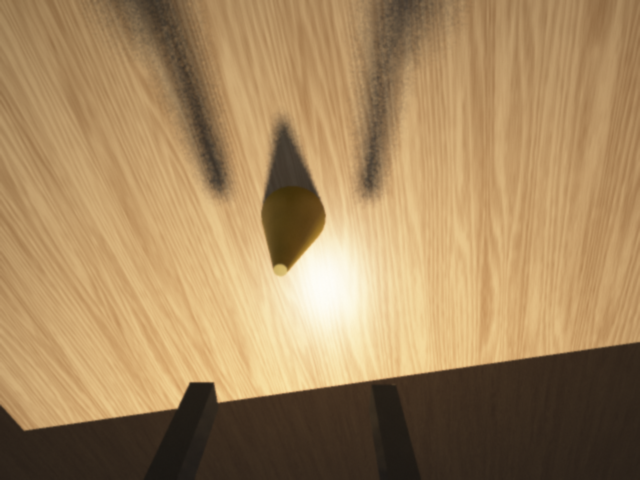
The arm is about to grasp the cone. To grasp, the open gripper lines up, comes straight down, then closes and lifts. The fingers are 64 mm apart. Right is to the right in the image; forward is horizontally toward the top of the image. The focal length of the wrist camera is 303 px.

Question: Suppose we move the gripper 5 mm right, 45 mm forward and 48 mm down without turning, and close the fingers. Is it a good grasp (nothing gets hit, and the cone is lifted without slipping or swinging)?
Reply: Yes
